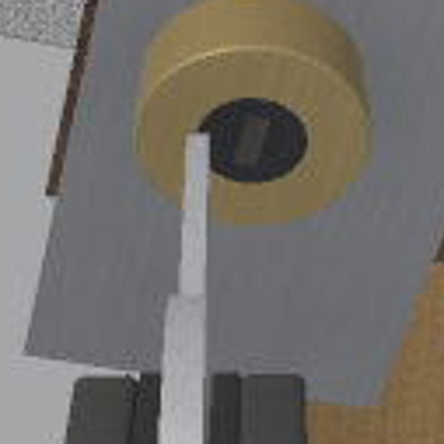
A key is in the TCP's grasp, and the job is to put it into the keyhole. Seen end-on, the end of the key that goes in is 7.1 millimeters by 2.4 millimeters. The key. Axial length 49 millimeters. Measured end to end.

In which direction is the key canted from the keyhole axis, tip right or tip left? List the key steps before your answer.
Tip at (199, 139)
30 mm back along its center line: (191, 388)
If it were straight, that would be at (179, 387)
The difference has a component of 11.7 px right
At about 10.88 px/mm, that's 11.7 / 10.88 = 1.1 mm
Its tail end leans asin(1.1 / 30) = 2° that way, so its tip points left
Answer: Left
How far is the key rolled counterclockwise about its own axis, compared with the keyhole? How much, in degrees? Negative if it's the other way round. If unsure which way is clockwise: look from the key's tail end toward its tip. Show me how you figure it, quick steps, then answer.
Across its tip, its midline runs from (188, 140) to (209, 139)
Matched to the keyhole, that would run from (189, 138) to (209, 141)
So it's rolled about 14° counterclockwise
Answer: 14
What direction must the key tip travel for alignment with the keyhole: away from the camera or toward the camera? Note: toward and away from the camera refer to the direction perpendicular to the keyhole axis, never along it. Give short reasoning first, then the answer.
Tip at (199, 139), keyhole at (251, 141)
Gap along the axis ≈ 1.7 mm
Pushed straight in, it lands at (200, 128)
Its miss has a component of 10.2 px toward the camera
Scale that way ≈ 6.53 px/mm
Offset = 10.2 / 6.53 = 1.6 mm
Answer: Away
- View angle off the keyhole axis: 45°
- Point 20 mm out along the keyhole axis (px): (247, 290)
